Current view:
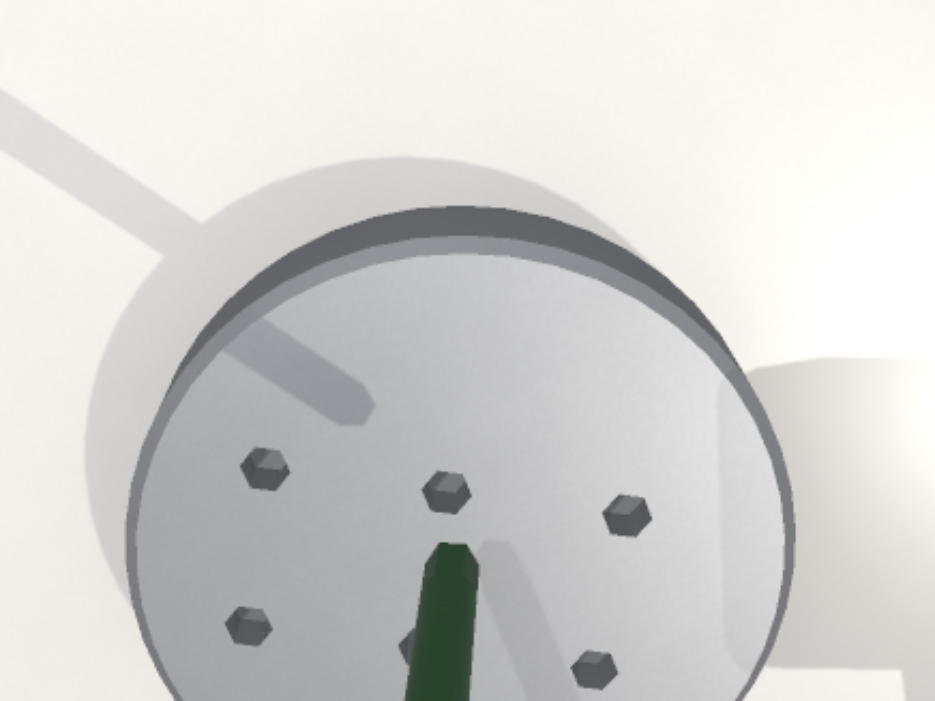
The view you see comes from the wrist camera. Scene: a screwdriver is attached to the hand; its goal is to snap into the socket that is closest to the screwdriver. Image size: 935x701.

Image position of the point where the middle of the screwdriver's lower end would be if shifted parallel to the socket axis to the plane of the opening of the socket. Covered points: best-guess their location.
[449, 476]
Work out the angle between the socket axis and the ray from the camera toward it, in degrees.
22.6°
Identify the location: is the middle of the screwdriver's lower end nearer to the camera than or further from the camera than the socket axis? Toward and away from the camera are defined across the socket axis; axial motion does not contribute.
nearer
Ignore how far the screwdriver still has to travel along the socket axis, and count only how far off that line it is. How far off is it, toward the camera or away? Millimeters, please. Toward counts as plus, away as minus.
+2 mm
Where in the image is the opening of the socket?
[446, 492]
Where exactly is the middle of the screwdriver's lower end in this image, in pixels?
[452, 563]
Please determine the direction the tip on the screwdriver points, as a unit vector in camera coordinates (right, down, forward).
[0.09, -0.41, 0.91]
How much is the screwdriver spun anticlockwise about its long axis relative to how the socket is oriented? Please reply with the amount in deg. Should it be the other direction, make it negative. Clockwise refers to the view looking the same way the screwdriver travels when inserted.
7.2
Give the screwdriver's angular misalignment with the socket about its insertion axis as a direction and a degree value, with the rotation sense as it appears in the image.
anticlockwise 7.2 deg
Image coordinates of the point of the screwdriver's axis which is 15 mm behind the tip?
[446, 616]
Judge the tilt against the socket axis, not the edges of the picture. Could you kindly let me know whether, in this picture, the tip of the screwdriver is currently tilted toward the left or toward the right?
The tip is tilted toward the right.
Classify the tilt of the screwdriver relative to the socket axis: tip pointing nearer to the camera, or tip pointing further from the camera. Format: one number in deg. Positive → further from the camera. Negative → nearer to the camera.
0.4
